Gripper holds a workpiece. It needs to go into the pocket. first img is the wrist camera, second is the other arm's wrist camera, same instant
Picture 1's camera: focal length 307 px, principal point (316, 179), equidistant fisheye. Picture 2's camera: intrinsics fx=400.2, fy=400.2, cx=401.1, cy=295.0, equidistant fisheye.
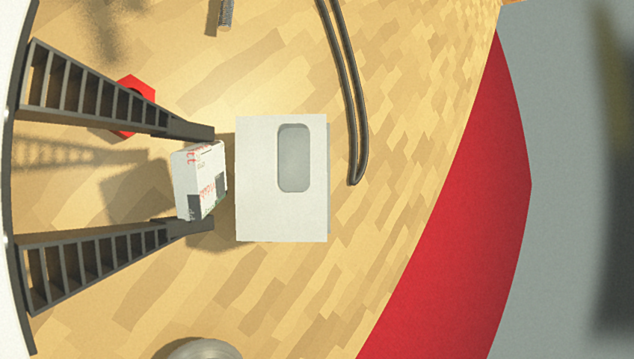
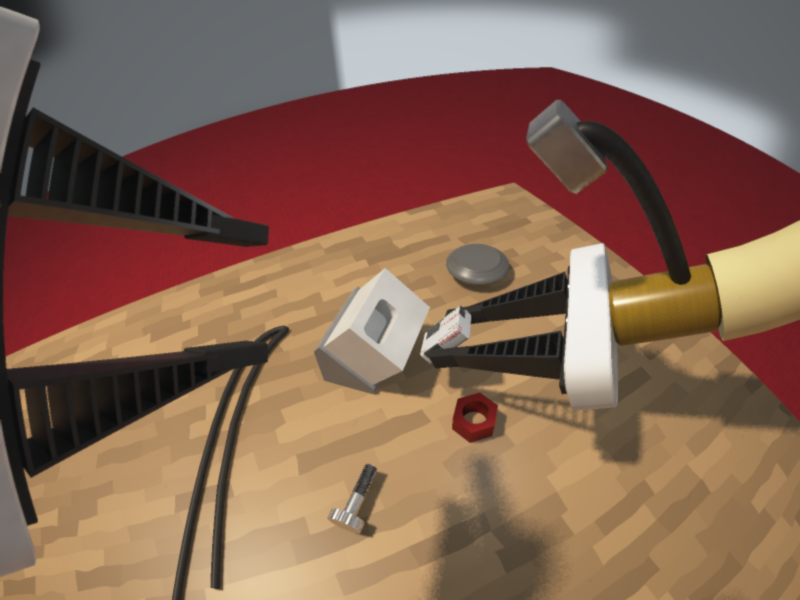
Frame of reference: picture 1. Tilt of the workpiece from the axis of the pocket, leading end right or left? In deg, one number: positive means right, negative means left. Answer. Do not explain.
0

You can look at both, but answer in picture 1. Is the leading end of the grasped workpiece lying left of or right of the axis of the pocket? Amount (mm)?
left, 43.3 mm

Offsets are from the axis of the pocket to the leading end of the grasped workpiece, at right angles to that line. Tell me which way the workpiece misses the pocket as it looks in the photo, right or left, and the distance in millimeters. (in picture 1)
Left, 43.3 millimeters

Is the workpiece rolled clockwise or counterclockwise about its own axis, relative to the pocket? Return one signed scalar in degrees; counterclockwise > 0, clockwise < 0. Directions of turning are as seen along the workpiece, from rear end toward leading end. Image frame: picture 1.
-1

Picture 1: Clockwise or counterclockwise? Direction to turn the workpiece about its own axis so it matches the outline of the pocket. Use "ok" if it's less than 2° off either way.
ok

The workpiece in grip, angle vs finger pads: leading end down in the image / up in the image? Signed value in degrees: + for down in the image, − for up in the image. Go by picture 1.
-14

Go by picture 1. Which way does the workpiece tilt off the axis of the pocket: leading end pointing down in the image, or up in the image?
up

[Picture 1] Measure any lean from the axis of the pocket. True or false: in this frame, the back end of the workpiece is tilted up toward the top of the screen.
False

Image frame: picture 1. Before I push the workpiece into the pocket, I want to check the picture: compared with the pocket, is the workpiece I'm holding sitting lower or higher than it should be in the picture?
lower

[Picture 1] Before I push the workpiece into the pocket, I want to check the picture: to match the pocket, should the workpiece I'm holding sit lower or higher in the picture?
higher
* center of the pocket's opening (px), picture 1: (292, 157)
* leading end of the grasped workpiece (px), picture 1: (214, 168)
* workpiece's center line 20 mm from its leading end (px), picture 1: (201, 177)
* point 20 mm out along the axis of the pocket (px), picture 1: (288, 154)
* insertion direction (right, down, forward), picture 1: [0.02, 0.00, 1.00]
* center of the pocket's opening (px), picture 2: (381, 321)
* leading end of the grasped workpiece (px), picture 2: (428, 347)
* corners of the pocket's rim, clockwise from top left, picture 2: (381, 296), (399, 312), (382, 347), (361, 330)
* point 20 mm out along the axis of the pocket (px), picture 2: (396, 310)
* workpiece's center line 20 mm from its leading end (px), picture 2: (446, 334)
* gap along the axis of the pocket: 5.1 mm
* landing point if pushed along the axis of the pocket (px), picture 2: (424, 349)
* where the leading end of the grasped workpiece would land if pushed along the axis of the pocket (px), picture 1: (217, 168)

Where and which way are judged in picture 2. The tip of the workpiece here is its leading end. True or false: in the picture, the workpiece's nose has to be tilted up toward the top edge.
True

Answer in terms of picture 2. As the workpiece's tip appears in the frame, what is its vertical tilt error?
Tip tilted down

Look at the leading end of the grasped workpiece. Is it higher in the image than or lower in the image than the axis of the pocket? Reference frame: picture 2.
lower

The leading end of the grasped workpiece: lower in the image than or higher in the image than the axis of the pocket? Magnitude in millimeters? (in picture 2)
lower, 36.3 mm
